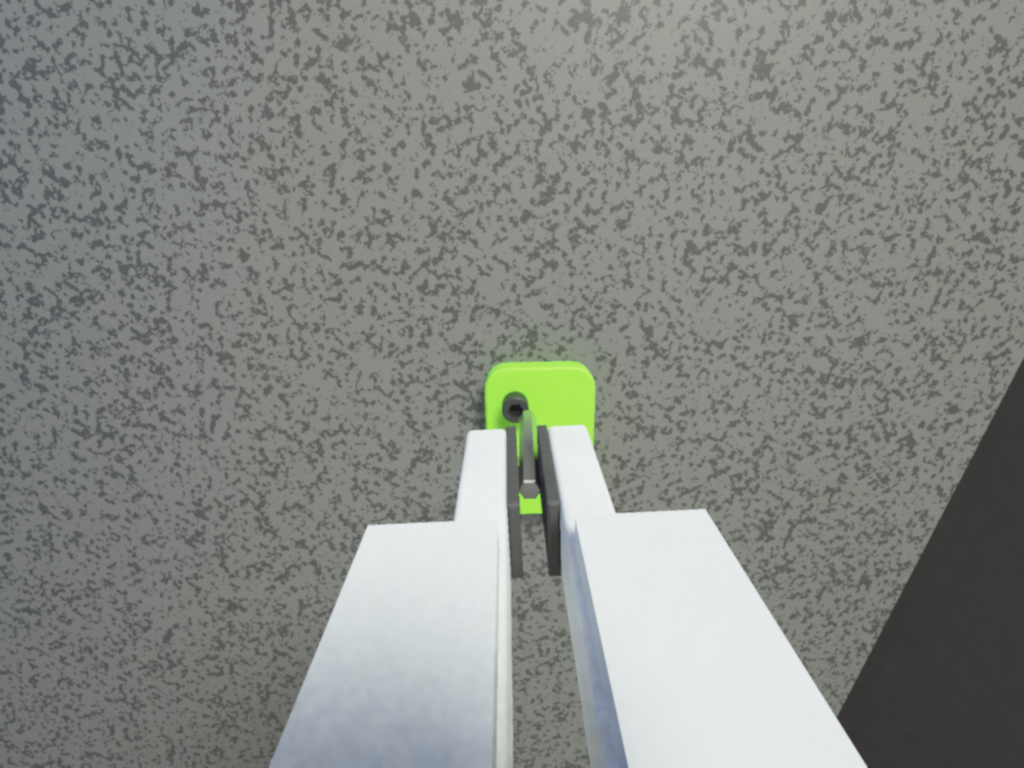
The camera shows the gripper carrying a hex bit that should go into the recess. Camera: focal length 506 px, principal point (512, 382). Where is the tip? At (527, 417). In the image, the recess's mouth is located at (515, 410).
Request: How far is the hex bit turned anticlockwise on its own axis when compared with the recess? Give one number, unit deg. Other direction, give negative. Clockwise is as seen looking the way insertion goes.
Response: 2

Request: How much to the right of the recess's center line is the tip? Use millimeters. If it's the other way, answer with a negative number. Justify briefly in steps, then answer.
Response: Tip at (527, 417), recess at (515, 410)
Gap along the axis ≈ 11.0 mm
Pushed straight in, it lands at (526, 404)
Its miss has a component of 11.1 px to the right
Scale that way ≈ 3.25 px/mm
Offset = 11.1 / 3.25 = 3.4 mm
Answer: 3.4

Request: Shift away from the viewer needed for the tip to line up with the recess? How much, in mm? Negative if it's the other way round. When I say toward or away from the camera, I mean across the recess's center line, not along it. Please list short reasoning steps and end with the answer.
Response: Tip at (527, 417), recess at (515, 410)
Gap along the axis ≈ 11.0 mm
Pushed straight in, it lands at (526, 404)
Its miss has a component of 5.6 px toward the viewer
Scale that way ≈ 3.05 px/mm
Offset = 5.6 / 3.05 = 1.8 mm
Answer: 1.8

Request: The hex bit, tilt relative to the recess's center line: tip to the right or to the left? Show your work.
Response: Tip at (527, 417)
30 mm back along its center line: (528, 459)
If it were straight, that would be at (533, 463)
The difference has a component of 4.4 px to the left
At about 4.35 px/mm, that's 4.4 / 4.35 = 1.0 mm
Its back end leans asin(1.0 / 30) = 2° that way, so its tip points to the right
Answer: Right

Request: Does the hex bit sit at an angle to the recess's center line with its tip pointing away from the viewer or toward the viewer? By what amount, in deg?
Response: 2 deg away

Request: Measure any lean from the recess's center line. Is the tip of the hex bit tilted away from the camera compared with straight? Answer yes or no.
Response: yes
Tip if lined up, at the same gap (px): (516, 424)
